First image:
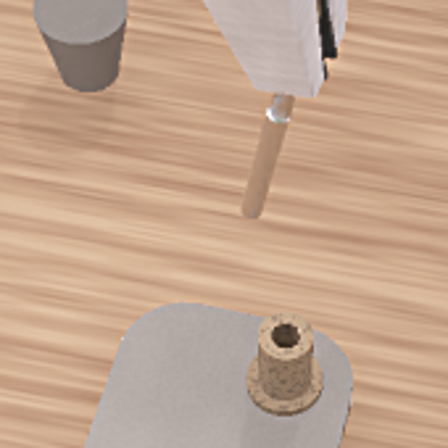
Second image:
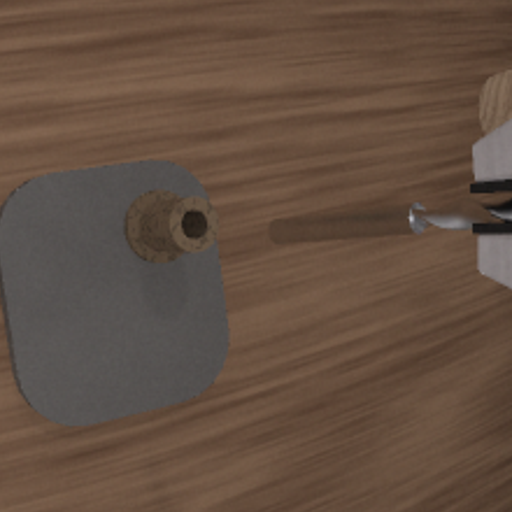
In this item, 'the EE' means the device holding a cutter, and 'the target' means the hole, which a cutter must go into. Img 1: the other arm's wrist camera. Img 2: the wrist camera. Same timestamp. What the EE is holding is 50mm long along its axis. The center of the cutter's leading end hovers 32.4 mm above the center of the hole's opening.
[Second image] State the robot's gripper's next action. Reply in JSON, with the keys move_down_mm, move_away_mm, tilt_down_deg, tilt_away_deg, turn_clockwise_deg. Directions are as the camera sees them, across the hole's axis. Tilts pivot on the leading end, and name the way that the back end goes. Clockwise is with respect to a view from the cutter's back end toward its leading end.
{"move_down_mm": -1.5, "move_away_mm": 5.1, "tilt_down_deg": 2, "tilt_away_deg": -10, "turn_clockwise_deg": 0}
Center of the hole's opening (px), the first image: (285, 335)
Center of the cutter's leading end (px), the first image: (251, 211)
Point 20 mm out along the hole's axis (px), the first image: (287, 263)
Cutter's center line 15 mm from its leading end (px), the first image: (269, 146)
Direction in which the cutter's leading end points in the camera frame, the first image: [-0.19, 0.42, 0.89]
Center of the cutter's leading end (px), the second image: (276, 231)
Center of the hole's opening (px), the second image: (195, 224)
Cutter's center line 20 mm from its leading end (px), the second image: (403, 219)
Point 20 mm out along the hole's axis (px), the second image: (258, 220)
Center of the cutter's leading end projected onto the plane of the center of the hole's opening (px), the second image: (167, 235)
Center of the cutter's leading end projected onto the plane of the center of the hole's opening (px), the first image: (252, 333)
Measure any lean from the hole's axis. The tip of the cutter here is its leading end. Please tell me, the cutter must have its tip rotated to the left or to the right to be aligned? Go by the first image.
To the right.
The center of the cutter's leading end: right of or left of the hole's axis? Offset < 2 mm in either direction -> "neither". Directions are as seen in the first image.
Left
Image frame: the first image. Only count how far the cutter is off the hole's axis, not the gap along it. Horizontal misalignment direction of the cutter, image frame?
left
